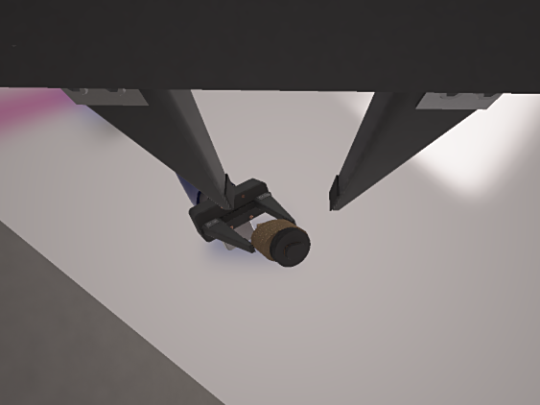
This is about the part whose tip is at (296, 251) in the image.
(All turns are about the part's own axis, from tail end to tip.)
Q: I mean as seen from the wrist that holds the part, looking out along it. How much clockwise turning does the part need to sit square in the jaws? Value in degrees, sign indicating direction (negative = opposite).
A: 18

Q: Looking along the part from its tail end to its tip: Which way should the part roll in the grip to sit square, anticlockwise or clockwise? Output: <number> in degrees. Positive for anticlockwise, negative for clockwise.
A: -18

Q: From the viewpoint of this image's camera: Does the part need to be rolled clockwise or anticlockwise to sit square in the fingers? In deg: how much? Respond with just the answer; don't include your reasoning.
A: 18° anticlockwise
